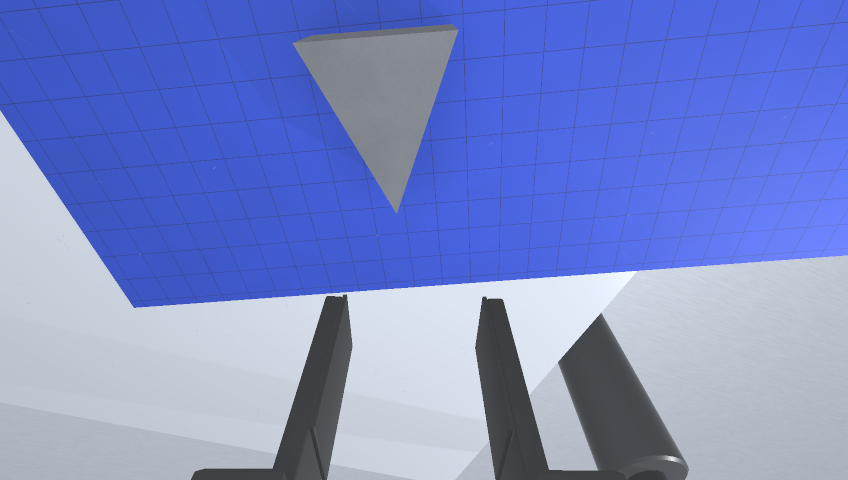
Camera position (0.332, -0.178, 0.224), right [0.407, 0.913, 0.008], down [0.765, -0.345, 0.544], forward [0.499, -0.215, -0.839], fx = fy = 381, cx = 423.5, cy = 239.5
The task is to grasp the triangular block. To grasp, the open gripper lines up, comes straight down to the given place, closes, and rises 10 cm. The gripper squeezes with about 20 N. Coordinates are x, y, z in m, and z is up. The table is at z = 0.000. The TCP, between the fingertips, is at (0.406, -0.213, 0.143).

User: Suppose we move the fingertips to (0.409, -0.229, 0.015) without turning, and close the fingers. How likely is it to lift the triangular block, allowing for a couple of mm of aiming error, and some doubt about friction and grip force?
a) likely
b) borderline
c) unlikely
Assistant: b

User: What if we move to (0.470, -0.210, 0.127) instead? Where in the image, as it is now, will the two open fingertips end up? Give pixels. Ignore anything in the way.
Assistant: (440, 393) and (532, 394)

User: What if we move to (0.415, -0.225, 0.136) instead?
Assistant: (336, 336) and (451, 337)

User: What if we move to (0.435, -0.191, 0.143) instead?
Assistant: (456, 359) and (574, 360)

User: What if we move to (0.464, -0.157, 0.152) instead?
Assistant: (589, 411) and (707, 412)
